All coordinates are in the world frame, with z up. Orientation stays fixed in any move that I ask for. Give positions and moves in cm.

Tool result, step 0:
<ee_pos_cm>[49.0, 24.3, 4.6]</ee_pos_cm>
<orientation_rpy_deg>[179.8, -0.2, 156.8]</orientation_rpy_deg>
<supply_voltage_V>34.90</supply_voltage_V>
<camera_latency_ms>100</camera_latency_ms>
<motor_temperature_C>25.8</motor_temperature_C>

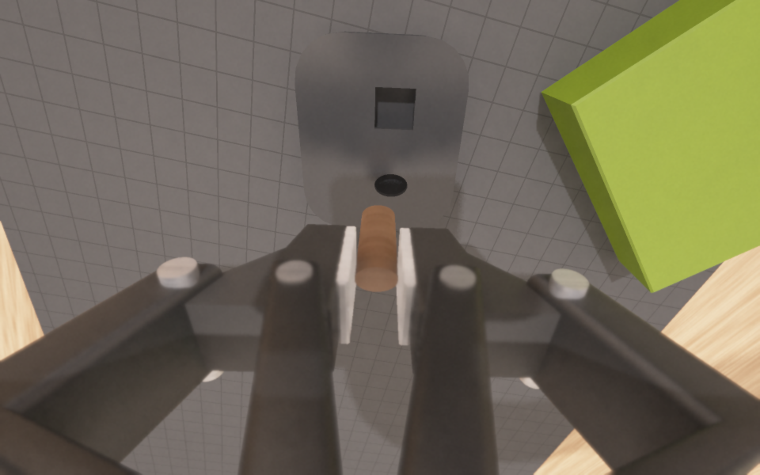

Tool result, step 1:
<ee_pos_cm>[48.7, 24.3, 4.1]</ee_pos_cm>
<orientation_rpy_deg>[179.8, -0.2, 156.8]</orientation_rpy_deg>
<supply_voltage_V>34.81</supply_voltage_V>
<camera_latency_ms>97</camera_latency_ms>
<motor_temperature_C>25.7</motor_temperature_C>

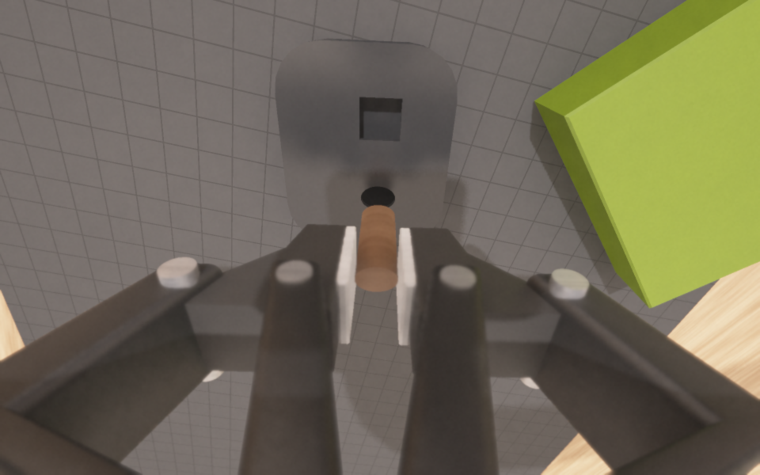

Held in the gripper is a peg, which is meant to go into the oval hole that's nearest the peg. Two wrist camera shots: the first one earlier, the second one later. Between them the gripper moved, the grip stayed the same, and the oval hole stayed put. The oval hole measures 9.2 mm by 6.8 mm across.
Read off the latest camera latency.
97 ms
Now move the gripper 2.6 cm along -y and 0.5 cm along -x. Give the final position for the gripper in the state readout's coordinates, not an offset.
[48.2, 21.7, 4.1]
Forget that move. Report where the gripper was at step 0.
[49.0, 24.3, 4.6]
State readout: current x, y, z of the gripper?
[48.7, 24.3, 4.1]
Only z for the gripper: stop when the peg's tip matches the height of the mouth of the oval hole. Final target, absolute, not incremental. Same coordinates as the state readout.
[48.7, 24.3, 3.2]
